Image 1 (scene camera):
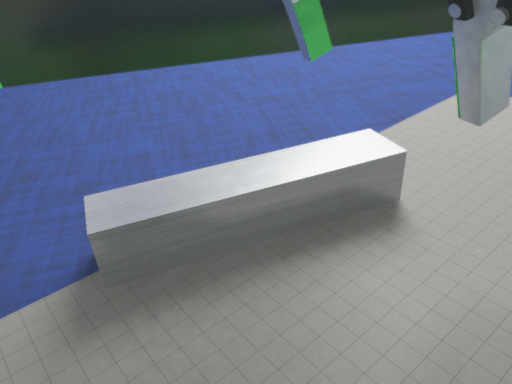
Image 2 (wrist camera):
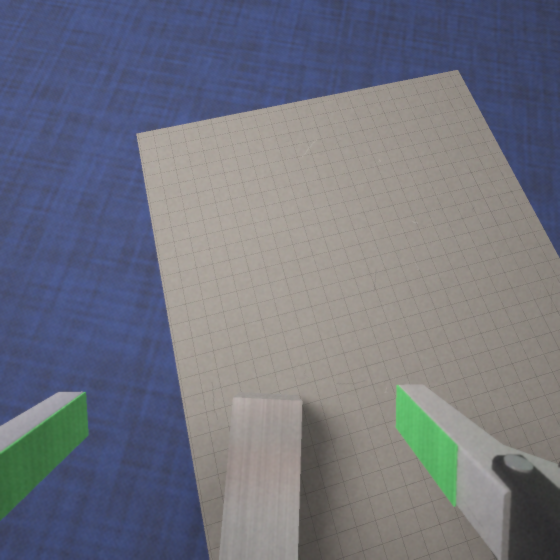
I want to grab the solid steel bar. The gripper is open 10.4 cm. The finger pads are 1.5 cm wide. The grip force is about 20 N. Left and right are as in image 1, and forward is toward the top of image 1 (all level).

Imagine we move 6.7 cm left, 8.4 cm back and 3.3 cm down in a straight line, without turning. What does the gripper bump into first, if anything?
The solid steel bar
